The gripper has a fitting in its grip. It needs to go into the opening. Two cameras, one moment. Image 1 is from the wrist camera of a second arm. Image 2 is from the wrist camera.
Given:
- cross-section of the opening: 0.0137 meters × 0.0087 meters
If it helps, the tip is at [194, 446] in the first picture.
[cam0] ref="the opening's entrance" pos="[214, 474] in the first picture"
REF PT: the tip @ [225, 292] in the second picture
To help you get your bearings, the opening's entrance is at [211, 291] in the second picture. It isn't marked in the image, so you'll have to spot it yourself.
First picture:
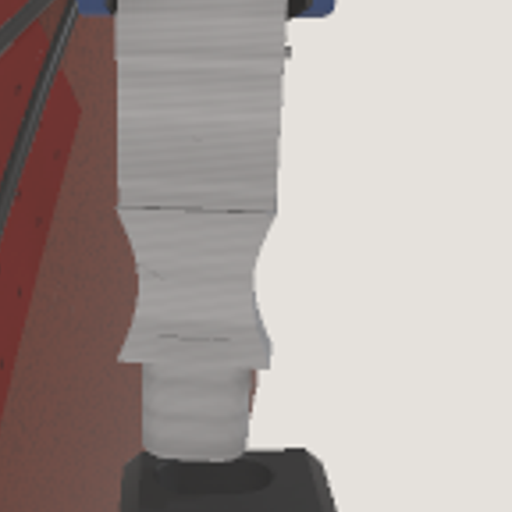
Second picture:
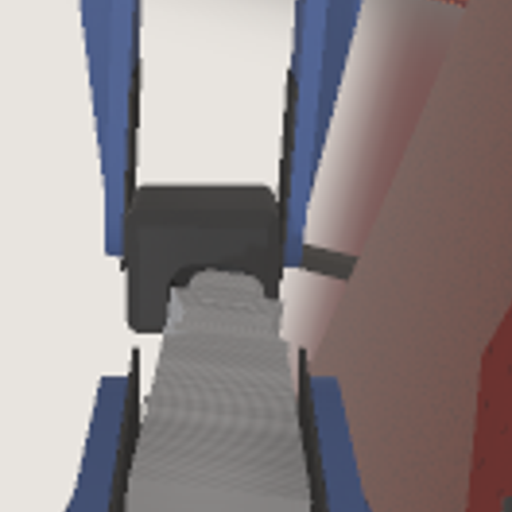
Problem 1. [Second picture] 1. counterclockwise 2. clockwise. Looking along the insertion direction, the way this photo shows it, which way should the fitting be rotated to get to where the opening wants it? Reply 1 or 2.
1
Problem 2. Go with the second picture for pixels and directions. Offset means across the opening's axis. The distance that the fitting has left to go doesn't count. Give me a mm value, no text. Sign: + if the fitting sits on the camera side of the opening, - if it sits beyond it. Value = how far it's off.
1.4
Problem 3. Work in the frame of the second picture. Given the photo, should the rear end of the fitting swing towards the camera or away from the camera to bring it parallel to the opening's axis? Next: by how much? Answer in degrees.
0°
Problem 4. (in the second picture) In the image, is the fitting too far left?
No
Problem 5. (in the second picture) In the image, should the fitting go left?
Yes
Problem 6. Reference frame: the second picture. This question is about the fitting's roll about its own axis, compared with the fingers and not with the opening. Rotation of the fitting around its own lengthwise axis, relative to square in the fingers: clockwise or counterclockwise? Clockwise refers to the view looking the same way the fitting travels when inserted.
Clockwise
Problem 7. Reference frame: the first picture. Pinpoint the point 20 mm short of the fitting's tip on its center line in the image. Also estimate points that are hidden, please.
[197, 280]
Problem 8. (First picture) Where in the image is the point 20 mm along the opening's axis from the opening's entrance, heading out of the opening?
[214, 314]
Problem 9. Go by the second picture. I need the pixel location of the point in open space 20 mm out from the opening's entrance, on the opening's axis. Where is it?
[210, 336]
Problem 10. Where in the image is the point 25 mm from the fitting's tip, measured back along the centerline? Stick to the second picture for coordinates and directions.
[223, 350]
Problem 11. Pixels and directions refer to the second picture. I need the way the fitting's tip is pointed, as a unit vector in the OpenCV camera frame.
[0.02, -0.09, 1.00]
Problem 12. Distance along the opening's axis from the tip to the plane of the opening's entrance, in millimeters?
4.5 mm
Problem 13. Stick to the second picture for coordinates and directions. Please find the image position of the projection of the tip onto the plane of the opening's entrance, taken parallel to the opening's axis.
[225, 283]
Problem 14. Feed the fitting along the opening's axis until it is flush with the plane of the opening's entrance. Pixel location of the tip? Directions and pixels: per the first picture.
[195, 480]
